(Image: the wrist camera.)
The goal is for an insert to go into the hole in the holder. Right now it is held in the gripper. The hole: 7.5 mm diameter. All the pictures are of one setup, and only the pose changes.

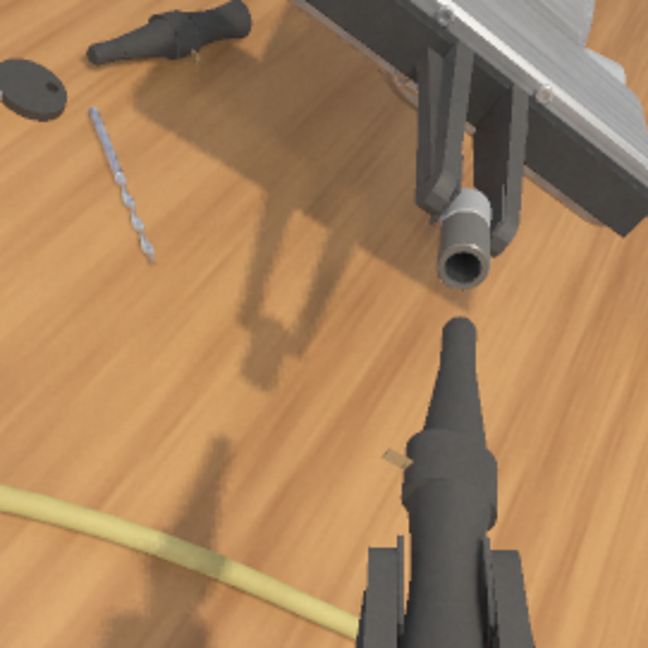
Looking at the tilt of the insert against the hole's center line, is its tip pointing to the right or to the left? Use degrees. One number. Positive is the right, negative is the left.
0
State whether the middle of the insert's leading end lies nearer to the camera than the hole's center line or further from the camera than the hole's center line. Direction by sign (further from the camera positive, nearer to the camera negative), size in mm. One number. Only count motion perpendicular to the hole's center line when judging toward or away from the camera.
-4.9
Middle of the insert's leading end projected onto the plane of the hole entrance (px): (463, 247)

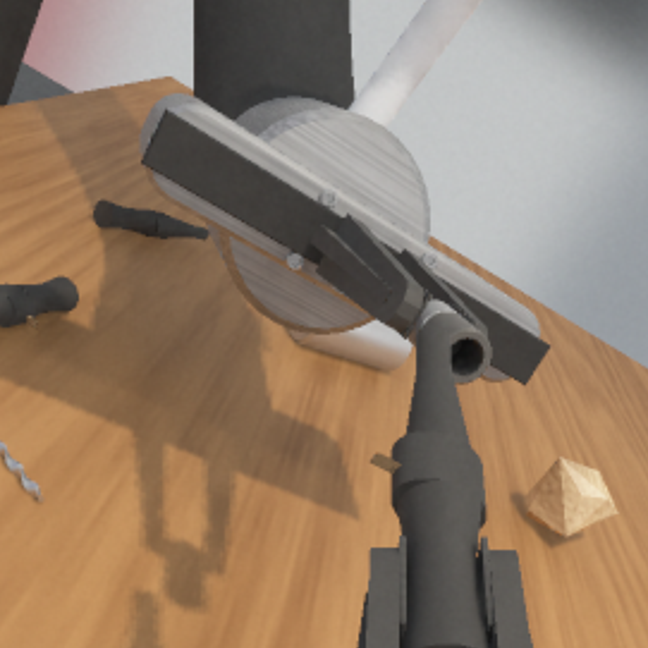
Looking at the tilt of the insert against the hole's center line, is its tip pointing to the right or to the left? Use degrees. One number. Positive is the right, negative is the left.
14
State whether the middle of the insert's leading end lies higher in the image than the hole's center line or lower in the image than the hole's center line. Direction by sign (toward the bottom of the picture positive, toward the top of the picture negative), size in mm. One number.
-5.8
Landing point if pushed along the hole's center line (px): (429, 331)

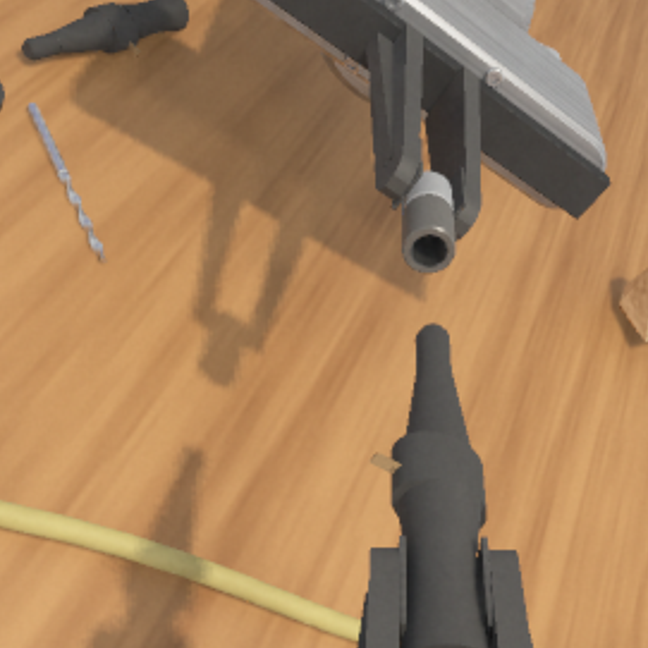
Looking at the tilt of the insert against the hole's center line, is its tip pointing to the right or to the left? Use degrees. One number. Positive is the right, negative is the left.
0
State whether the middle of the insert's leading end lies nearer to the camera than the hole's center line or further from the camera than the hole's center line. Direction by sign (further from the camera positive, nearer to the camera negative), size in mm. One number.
0.0
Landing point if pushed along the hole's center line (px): (429, 251)

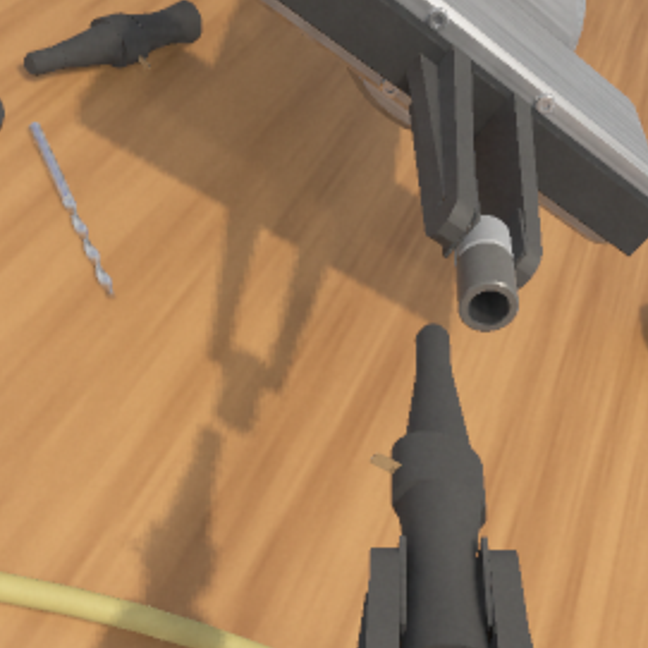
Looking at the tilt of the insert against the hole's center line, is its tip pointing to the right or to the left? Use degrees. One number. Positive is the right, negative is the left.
0
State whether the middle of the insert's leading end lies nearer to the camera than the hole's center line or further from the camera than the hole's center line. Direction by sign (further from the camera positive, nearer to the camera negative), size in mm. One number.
4.4
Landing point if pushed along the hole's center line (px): (432, 333)

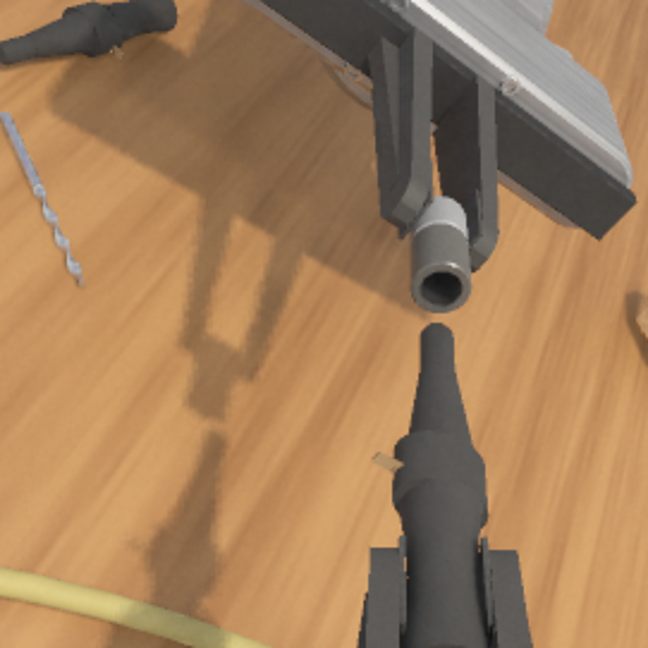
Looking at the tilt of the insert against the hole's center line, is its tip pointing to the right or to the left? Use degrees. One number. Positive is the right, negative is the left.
1
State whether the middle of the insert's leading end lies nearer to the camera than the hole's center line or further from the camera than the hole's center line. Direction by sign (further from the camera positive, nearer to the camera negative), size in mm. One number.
8.4
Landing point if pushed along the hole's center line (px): (436, 326)

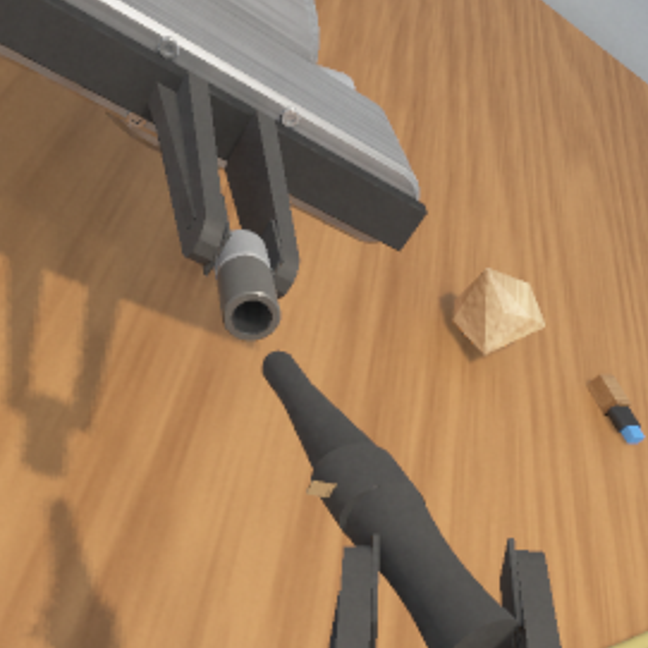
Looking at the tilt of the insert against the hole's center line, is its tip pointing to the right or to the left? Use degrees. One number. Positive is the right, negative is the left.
-15
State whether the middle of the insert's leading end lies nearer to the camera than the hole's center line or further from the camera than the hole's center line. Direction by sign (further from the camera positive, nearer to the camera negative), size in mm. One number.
3.9
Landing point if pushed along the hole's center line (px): (268, 331)
